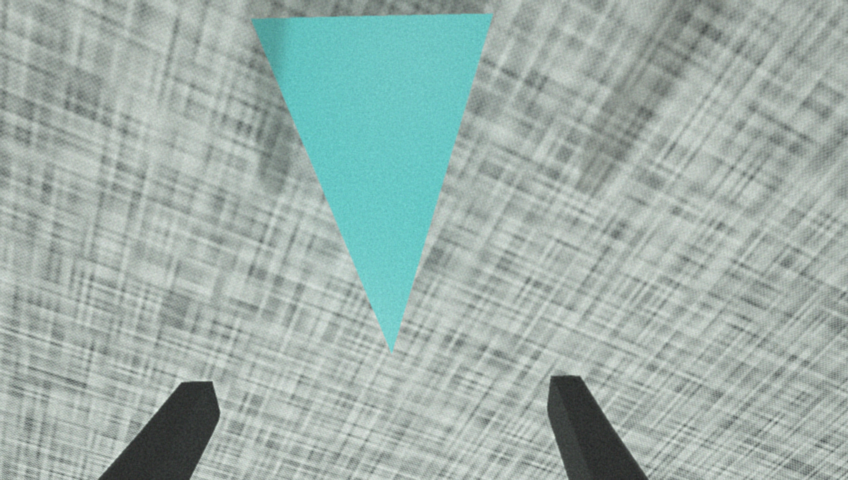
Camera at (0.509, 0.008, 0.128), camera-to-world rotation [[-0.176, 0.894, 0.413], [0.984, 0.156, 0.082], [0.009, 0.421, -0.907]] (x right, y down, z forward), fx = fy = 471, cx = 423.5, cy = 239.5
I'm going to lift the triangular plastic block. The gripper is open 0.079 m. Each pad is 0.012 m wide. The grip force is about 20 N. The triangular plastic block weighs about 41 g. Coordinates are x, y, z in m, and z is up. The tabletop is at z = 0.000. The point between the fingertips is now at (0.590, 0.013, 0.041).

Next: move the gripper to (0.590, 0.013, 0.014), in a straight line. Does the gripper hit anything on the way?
No.

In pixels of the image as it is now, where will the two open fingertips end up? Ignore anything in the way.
(253, 328) and (525, 324)

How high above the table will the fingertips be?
0.014 m

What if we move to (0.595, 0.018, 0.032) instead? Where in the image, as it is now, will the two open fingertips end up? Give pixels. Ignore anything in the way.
(249, 390) and (552, 385)

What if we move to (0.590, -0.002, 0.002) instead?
(215, 299) and (470, 295)
